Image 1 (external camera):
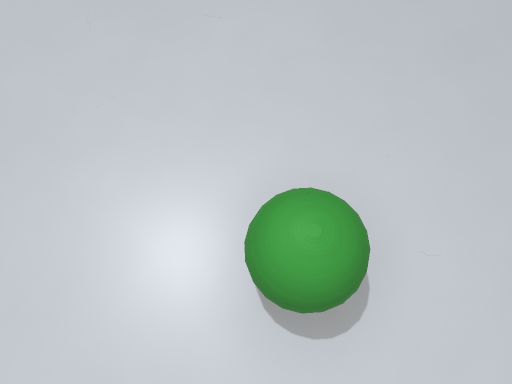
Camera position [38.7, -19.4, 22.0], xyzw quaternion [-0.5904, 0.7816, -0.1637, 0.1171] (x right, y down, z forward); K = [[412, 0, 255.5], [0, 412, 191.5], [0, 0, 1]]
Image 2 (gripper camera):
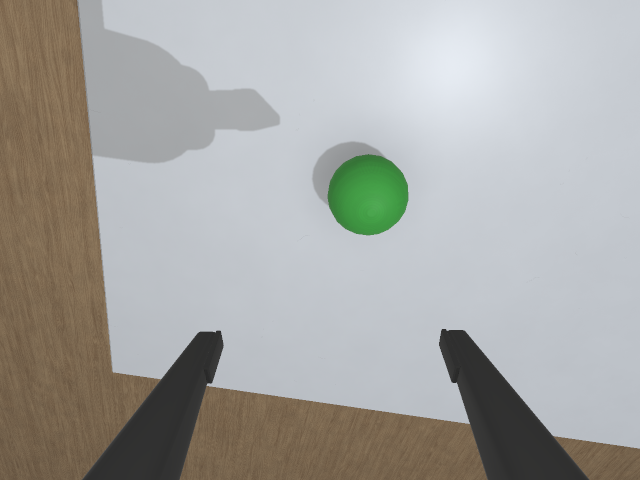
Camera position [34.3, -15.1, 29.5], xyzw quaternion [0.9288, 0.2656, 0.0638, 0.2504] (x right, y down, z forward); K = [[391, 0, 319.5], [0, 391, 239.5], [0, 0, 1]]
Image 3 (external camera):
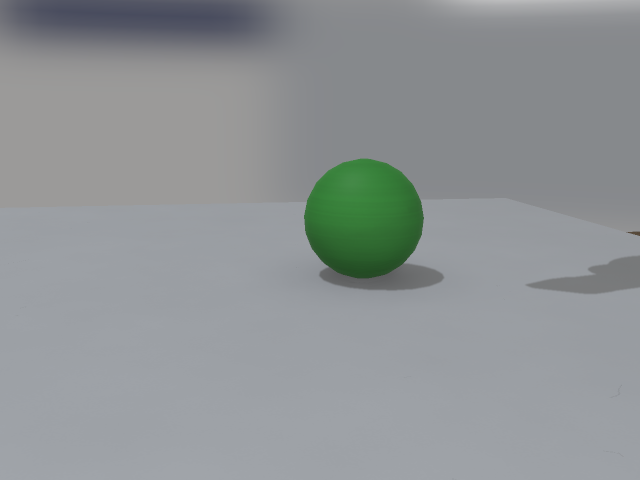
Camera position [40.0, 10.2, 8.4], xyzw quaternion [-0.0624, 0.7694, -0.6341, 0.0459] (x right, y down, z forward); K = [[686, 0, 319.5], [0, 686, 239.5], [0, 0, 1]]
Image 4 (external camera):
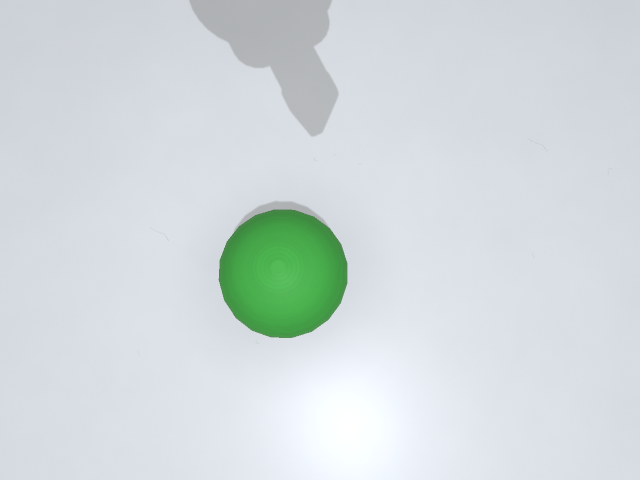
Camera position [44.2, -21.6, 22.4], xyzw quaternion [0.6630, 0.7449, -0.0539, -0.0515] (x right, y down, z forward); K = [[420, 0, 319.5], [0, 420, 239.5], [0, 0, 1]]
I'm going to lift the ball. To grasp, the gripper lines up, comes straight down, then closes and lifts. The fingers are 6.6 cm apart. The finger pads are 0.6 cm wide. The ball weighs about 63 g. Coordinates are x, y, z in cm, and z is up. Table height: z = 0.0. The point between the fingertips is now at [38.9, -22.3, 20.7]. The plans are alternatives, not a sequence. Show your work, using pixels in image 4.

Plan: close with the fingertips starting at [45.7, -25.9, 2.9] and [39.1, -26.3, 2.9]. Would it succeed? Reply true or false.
Open fingertips: [219, 325] and [231, 184]
Their height above the table: 2.9 cm
Way in: clear.
The fingers overlap it by 1.6 cm from their tips.
They only catch its edge, so the first finger pushes it aside.
Answer: false

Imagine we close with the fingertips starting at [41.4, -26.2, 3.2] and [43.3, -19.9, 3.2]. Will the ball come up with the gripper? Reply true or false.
Open fingertips: [225, 231] and [357, 288]
Their height above the table: 3.2 cm
Way in: clear.
The fingers overlap it by 2.6 cm from their tips.
Width at the pads: 5.6 cm
Once gripped, the pads press on it about 15° from head-on.
Weight: about 63 g
Center of mass: [283, 272], 0.7 cm horizontally from the middle of where it's gripped
The pads can hold that.
Answer: true

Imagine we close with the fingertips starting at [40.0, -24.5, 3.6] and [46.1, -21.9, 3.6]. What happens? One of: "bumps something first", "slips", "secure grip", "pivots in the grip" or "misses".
Open fingertips: [265, 203] and [305, 345]
Their height above the table: 3.6 cm
Way in: clear.
The fingers overlap it by 2.3 cm from their tips.
Width at the pads: 5.5 cm
Once gripped, the pads press on it about 10° from head-on.
Weight: about 63 g
Center of mass: [283, 272], 0.1 cm horizontally from the middle of where it's gripped
The pads can hold that.
Answer: secure grip
